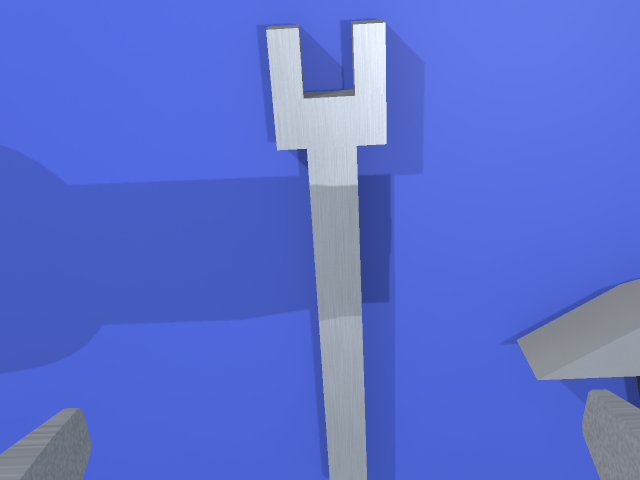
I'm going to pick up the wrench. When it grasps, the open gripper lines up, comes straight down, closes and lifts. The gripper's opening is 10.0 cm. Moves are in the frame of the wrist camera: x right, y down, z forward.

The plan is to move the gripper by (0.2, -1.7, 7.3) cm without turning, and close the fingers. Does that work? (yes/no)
no
